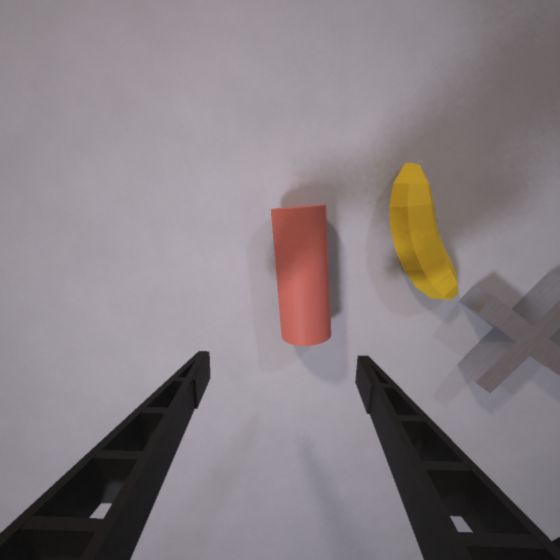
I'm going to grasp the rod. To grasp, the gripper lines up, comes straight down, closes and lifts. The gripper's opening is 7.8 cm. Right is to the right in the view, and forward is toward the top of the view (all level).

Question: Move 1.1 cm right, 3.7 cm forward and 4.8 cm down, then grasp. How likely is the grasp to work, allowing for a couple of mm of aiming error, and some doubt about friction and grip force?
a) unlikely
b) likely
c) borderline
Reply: a

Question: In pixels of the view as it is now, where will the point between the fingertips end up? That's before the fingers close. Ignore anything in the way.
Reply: (301, 277)

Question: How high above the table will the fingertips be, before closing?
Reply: 3.6 cm

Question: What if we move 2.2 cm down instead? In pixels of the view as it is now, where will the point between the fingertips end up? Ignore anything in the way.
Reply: (283, 347)

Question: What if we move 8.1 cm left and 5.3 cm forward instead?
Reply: (119, 269)

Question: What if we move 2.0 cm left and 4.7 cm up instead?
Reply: (229, 430)

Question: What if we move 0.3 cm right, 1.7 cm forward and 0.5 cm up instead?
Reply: (288, 342)

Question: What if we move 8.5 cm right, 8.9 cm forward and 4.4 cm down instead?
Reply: (427, 195)

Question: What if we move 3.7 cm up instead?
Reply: (281, 413)

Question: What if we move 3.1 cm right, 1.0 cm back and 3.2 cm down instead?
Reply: (331, 355)

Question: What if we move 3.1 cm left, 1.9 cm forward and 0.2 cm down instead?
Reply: (223, 331)
